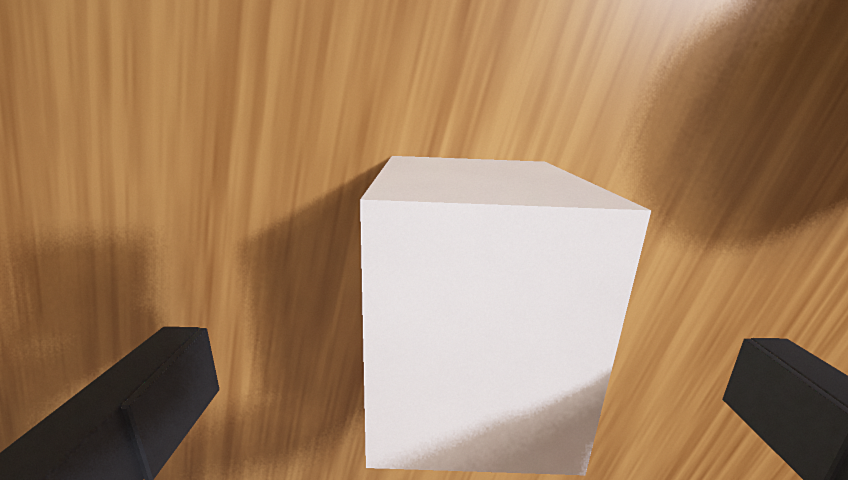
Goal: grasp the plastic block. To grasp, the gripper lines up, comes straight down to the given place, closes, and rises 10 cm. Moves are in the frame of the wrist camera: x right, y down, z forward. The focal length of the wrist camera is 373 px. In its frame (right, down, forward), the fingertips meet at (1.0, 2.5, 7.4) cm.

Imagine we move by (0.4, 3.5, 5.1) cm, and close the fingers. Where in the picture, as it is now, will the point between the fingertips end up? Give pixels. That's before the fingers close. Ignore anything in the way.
(463, 417)

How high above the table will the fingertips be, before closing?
3.7 cm

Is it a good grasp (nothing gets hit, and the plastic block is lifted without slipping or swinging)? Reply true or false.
false
